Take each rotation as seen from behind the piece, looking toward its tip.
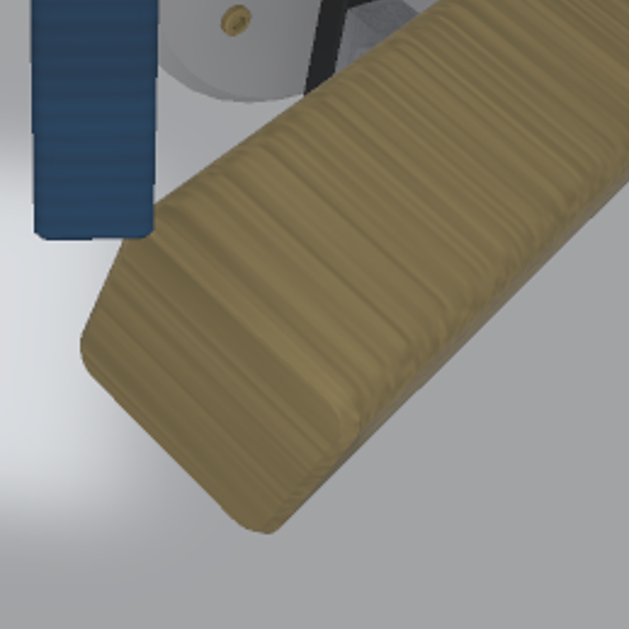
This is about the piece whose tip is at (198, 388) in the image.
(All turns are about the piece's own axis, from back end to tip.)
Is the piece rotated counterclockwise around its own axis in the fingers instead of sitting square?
yes
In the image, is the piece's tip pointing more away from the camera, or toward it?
toward
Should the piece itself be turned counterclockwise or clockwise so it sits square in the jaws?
clockwise
